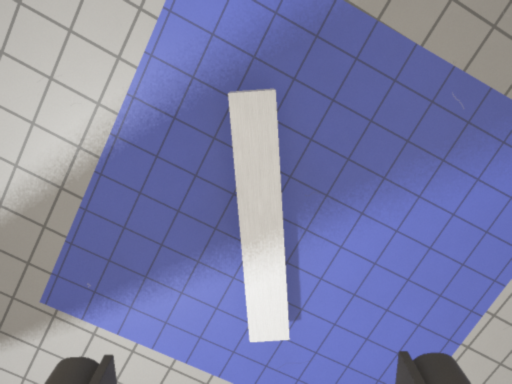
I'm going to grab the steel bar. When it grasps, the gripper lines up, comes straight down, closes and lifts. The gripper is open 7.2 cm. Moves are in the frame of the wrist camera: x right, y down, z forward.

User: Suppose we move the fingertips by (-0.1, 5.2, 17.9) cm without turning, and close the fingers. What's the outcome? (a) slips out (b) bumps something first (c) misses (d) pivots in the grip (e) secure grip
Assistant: d

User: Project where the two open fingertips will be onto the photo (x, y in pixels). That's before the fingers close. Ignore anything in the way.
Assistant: (203, 332) and (307, 331)

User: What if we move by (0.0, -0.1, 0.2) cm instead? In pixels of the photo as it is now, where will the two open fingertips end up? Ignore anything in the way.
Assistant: (120, 363) and (394, 360)

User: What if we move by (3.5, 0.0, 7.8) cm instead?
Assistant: (253, 294) and (414, 293)
